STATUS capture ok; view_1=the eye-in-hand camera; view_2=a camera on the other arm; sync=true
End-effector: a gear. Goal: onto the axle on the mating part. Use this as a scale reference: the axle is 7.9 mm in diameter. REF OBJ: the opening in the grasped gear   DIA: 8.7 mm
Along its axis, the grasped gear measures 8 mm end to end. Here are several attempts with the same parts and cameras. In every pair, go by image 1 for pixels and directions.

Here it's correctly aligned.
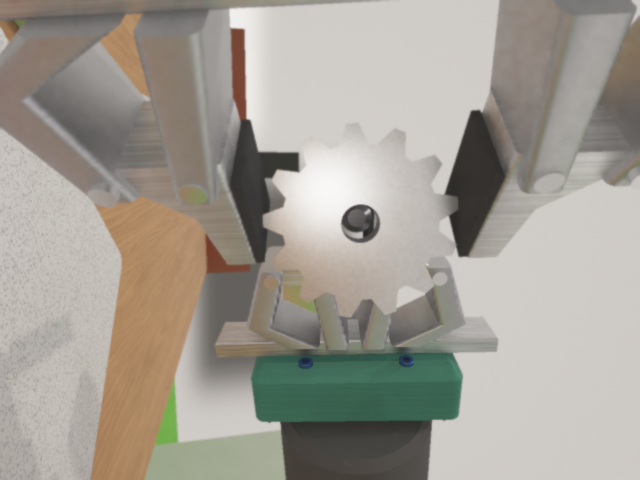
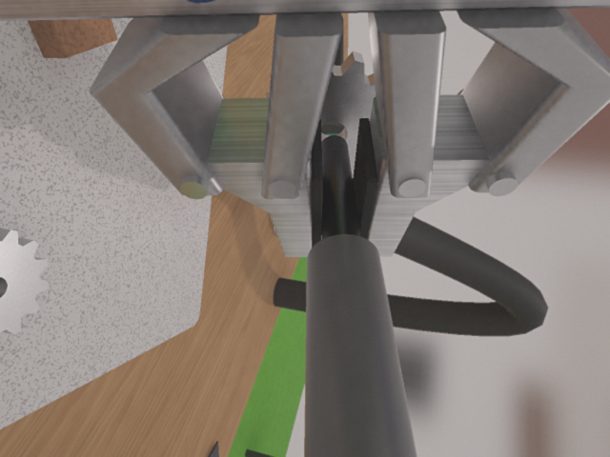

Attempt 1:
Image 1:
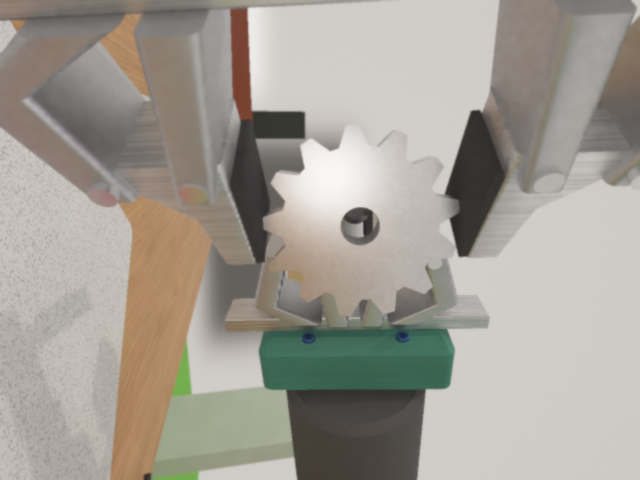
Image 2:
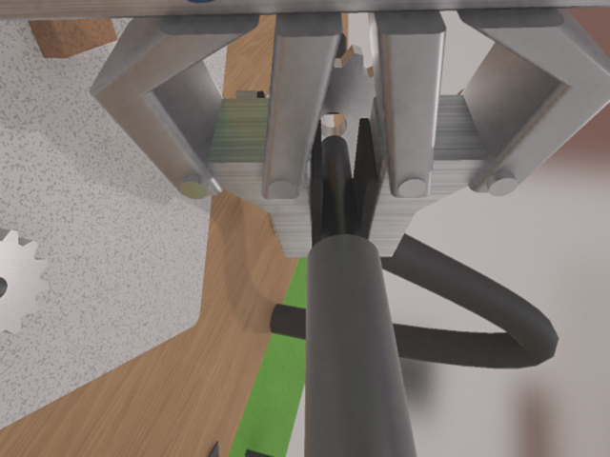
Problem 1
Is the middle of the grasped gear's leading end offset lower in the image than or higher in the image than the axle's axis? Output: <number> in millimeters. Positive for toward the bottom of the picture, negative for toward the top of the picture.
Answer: 0
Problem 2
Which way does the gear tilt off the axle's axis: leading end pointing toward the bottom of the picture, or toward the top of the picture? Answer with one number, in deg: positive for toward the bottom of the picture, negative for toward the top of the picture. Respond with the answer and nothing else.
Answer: 0
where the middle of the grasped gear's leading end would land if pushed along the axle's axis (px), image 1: (356, 211)
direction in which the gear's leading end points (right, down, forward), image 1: [0.05, -0.24, 0.97]

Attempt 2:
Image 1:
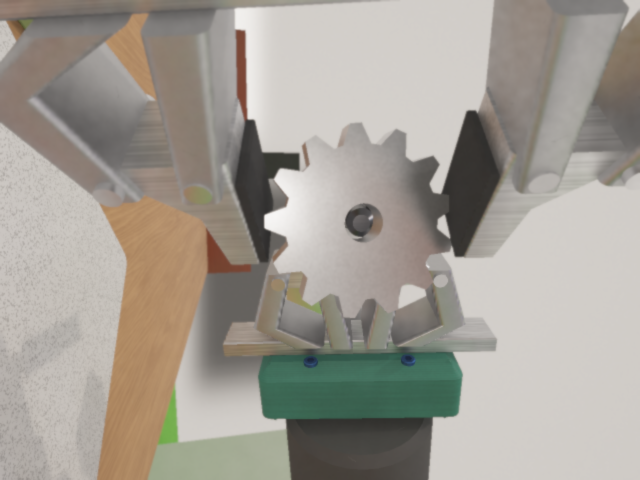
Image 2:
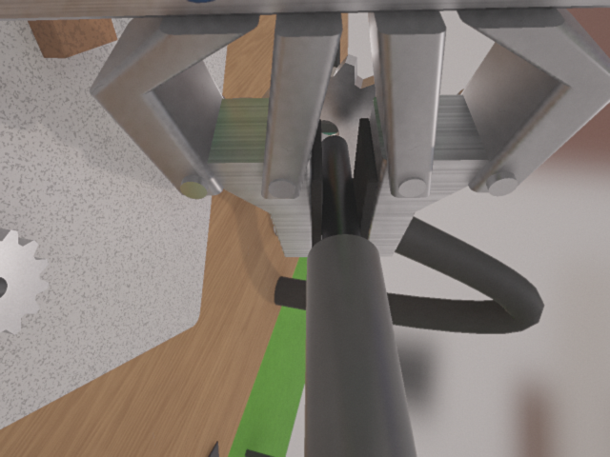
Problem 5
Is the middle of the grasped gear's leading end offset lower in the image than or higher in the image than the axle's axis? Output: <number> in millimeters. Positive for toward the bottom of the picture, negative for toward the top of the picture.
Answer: -2
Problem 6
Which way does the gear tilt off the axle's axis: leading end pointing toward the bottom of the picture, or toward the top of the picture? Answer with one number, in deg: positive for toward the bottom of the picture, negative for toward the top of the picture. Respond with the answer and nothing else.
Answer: 1
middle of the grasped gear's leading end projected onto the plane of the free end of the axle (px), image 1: (353, 216)
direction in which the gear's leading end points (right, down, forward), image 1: [-0.15, -0.11, 0.98]
